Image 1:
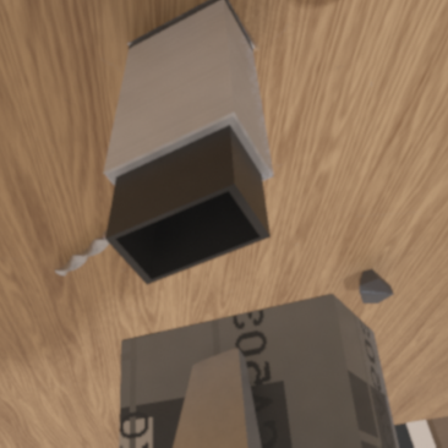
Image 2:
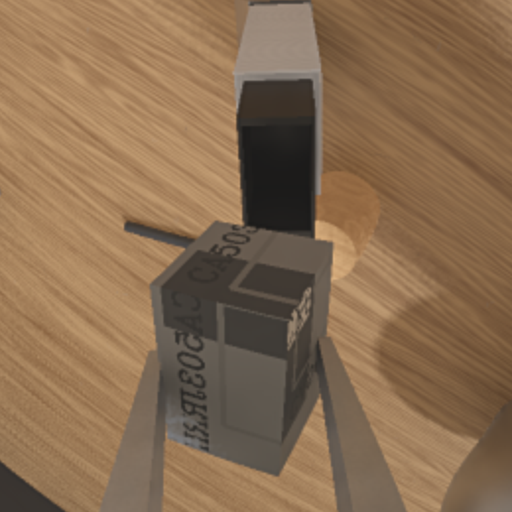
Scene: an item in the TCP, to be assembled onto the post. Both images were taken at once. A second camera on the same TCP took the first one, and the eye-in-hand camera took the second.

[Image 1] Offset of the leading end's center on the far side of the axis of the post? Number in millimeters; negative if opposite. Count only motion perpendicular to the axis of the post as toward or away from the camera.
-6
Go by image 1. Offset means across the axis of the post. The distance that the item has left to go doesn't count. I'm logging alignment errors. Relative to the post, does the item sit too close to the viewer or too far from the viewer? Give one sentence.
It sits too close to the viewer.
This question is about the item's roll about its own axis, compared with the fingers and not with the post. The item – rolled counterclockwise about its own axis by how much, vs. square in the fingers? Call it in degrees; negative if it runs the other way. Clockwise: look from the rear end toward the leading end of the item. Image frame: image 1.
-3
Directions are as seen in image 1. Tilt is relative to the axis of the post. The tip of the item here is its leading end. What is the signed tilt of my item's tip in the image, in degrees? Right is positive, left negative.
-2°
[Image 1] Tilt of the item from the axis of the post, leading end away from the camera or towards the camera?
towards
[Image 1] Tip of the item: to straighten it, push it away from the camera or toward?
Away
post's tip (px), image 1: (187, 237)
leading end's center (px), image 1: (248, 334)
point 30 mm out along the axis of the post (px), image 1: (185, 345)
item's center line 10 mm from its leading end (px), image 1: (254, 390)
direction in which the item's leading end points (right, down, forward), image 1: [-0.05, -0.83, 0.55]
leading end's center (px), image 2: (271, 313)
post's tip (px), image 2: (278, 181)
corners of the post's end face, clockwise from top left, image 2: (235, 118), (316, 116), (315, 237), (243, 238)
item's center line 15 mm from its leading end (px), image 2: (242, 356)
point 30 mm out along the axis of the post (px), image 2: (273, 259)
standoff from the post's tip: 32 mm
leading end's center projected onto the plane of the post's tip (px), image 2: (277, 226)
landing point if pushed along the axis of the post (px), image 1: (239, 219)
